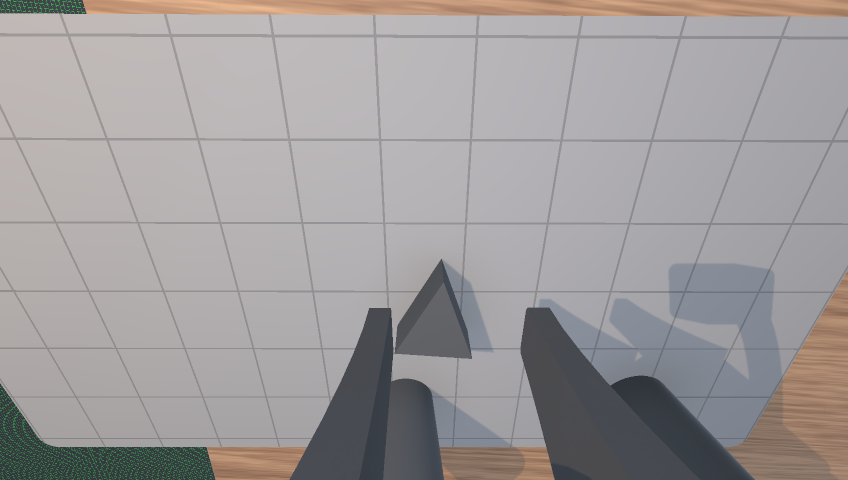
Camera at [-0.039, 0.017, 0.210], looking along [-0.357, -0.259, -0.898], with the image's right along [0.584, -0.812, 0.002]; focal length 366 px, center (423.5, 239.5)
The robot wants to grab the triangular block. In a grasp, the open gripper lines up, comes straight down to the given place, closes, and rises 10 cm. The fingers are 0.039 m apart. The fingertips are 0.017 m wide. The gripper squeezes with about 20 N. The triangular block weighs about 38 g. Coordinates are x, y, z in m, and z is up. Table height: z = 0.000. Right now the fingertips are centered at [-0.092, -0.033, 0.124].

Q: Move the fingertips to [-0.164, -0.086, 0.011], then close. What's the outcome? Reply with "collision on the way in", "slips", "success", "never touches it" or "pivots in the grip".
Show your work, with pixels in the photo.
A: Open fingertips: [410, 323] and [467, 323]
Their height above the table: 0.011 m
Way in: a finger hits the triangular block at [409, 332].
Answer: collision on the way in
